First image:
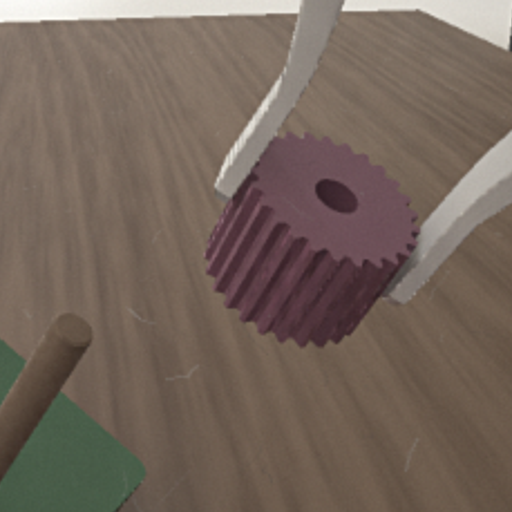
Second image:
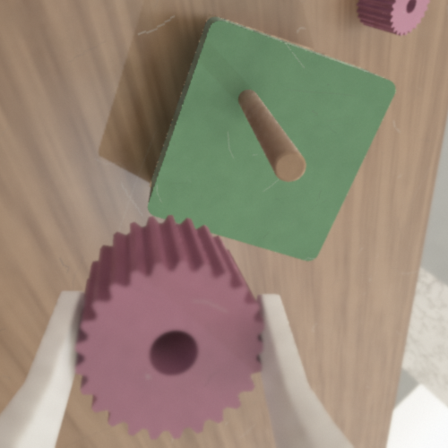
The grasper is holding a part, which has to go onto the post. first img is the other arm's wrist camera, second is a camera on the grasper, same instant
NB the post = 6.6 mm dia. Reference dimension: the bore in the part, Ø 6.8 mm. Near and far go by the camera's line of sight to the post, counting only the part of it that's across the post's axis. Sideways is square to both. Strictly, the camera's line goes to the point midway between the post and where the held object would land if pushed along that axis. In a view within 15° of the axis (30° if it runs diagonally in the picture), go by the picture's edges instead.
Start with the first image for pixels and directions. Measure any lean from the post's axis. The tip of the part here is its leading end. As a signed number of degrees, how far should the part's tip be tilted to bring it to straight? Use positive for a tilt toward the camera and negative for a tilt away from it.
+9°

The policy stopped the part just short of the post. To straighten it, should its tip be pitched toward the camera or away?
Its tip should be pitched toward the camera.

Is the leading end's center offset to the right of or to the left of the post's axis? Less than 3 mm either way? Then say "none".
right

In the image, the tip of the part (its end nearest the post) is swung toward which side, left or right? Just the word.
right

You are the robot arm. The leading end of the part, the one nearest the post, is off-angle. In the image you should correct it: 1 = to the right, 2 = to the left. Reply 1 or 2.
2

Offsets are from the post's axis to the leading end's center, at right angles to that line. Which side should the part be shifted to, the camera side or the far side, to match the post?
The camera side, 21 mm.

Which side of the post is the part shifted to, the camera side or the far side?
The far side, 21 mm.
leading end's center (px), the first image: [284, 279]
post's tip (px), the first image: [74, 327]
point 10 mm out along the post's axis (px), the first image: [103, 281]
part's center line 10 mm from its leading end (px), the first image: [312, 235]
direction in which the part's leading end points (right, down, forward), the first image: [-0.35, 0.62, 0.71]
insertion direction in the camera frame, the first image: [-0.48, 0.65, 0.59]
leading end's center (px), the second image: [163, 287]
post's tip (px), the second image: [290, 167]
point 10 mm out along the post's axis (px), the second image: [303, 188]
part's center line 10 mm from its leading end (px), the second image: [168, 319]
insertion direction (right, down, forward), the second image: [-0.03, -0.28, 0.96]
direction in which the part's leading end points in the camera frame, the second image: [-0.15, -0.15, 0.98]
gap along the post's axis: 15 mm
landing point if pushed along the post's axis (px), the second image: [166, 243]
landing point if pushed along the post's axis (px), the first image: [236, 340]
